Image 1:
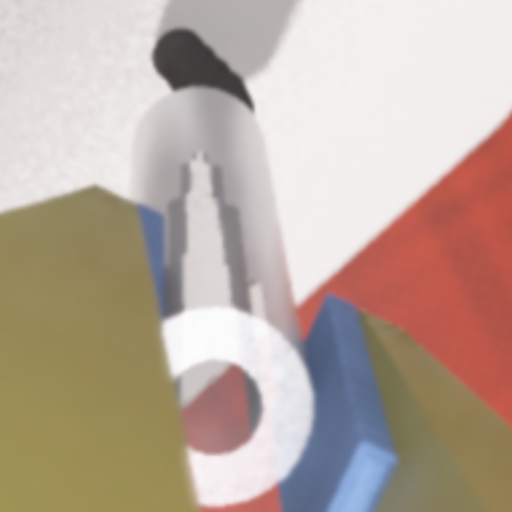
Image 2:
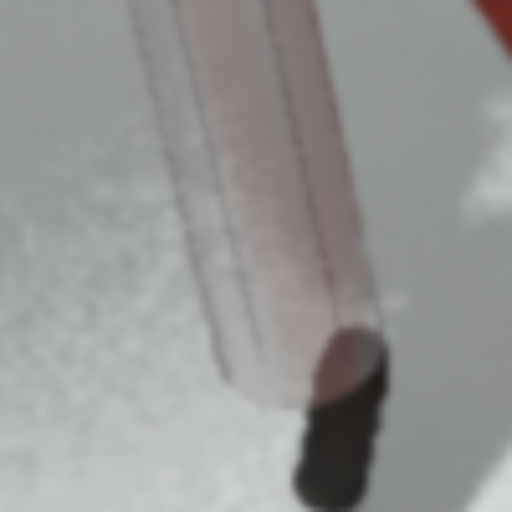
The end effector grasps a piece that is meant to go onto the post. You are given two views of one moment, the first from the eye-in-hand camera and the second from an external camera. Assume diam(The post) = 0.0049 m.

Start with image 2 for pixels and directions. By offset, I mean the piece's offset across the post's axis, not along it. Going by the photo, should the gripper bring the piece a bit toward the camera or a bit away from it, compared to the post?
A bit away from the camera, 2.3 mm.
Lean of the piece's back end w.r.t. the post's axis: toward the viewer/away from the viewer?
away
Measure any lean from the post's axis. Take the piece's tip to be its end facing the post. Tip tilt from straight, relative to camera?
4° toward the camera.
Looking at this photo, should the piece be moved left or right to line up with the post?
It should be moved right.
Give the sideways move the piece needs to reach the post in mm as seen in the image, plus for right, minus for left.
+3.6 mm
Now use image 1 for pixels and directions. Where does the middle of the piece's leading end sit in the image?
[198, 154]
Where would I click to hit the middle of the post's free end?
[232, 111]
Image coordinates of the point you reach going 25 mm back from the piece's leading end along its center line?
[204, 249]
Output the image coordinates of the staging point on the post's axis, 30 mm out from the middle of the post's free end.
[360, 247]
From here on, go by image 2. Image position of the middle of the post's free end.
[357, 351]
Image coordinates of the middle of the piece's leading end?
[300, 343]
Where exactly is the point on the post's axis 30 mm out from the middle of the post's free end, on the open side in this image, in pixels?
[414, 84]
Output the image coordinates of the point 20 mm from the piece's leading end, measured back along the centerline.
[252, 138]
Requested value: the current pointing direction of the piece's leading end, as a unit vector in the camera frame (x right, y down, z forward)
[0.06, 0.68, 0.73]
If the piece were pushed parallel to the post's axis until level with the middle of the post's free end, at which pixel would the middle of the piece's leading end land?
[294, 369]
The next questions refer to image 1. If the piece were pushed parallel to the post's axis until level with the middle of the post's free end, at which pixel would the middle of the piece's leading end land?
[188, 141]
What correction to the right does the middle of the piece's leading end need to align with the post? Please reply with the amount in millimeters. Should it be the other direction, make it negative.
+3.7
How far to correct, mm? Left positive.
-3.7 mm
